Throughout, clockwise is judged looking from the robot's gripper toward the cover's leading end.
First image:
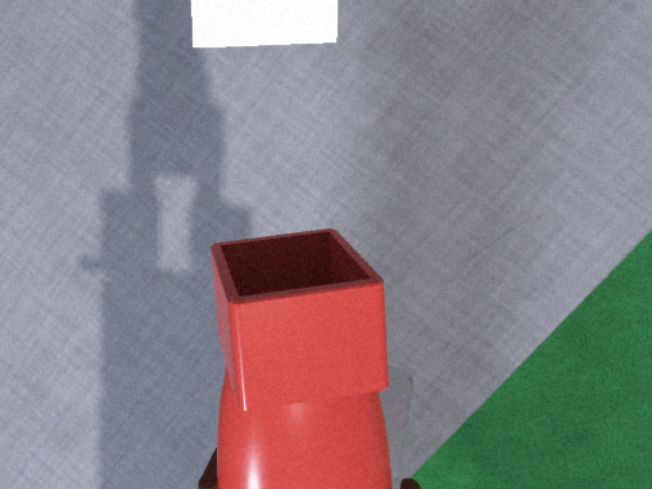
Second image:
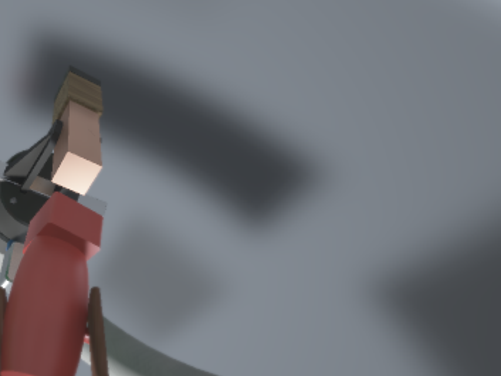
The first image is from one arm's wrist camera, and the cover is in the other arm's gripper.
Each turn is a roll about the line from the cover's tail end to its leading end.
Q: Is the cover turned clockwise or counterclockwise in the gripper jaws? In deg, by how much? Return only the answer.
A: Clockwise, 29.4 degrees
